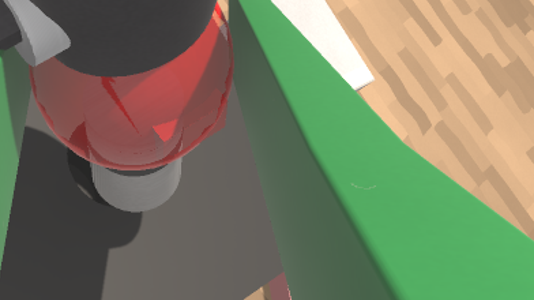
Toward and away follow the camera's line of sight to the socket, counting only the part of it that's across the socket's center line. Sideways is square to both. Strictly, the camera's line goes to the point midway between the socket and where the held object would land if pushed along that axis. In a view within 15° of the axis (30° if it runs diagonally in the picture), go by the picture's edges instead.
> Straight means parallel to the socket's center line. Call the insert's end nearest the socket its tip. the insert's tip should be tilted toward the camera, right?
yes
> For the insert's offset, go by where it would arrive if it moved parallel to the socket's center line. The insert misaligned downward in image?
Yes
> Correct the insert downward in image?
No
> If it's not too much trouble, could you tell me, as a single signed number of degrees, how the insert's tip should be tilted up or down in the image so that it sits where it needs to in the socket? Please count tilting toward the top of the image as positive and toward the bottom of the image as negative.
+22°
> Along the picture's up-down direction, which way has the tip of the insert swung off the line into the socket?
Downward
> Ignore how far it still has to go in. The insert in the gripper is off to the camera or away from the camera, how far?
To the camera, 4.4 mm.
